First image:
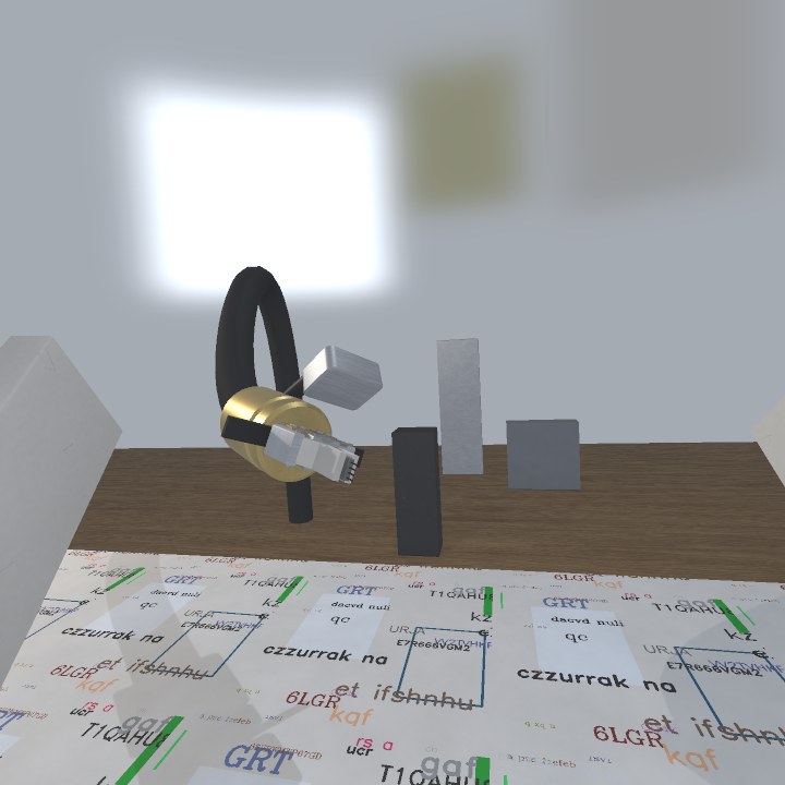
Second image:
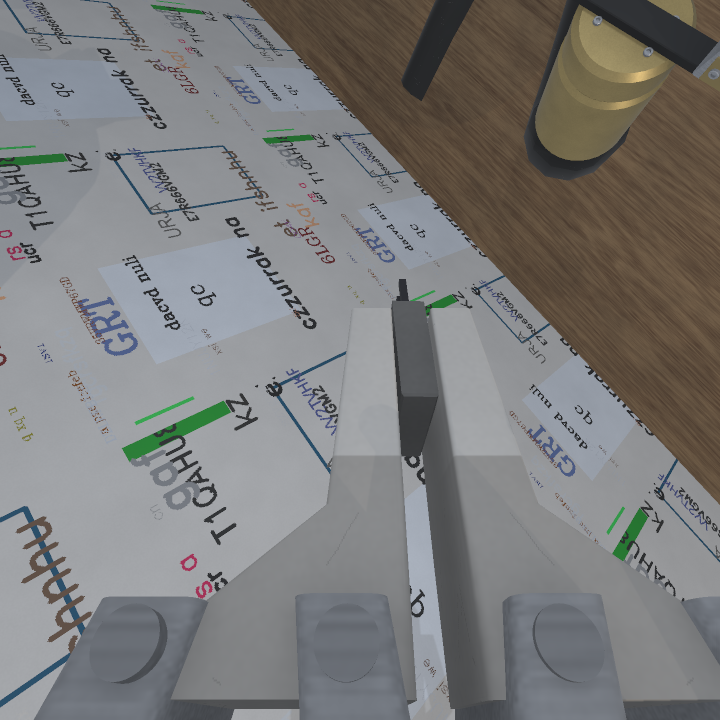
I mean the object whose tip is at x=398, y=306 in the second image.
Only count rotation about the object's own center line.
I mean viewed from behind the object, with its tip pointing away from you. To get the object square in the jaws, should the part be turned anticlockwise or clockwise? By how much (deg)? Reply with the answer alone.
Anticlockwise, 2°
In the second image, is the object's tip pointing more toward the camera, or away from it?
Away
